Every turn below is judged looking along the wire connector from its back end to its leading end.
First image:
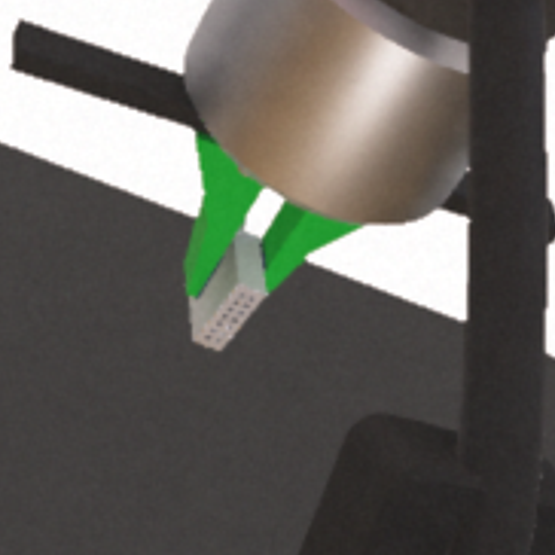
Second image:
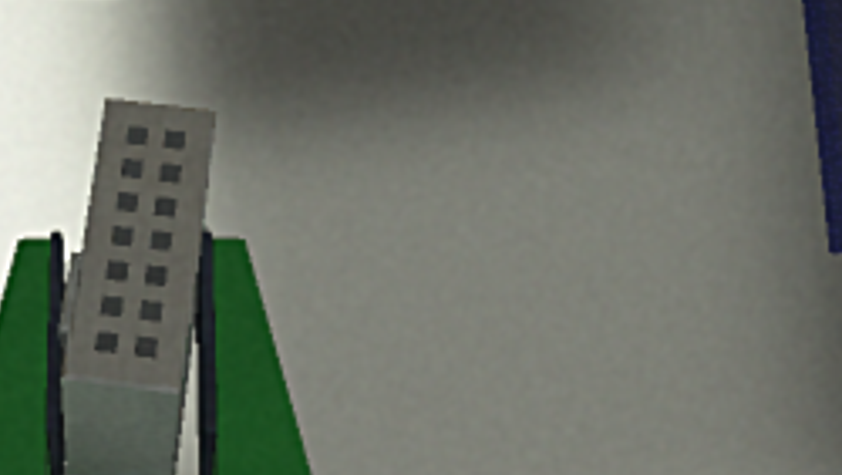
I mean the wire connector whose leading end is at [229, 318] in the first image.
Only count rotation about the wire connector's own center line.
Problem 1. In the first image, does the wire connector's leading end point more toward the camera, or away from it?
toward

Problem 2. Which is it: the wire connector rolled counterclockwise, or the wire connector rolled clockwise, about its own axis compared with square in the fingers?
counterclockwise
